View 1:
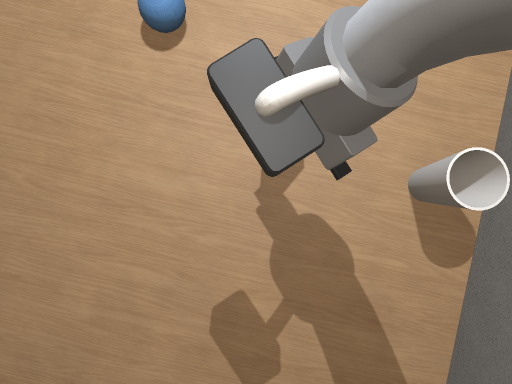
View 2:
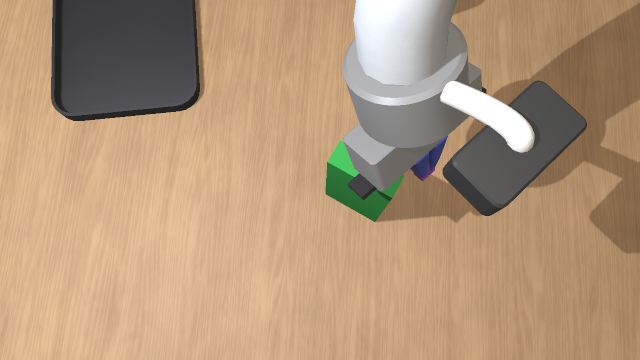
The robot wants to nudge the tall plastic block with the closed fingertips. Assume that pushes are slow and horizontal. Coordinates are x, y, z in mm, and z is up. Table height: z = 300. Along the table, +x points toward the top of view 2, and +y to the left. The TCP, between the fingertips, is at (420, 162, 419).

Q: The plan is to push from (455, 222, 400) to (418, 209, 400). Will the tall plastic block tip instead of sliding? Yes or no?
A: Yes
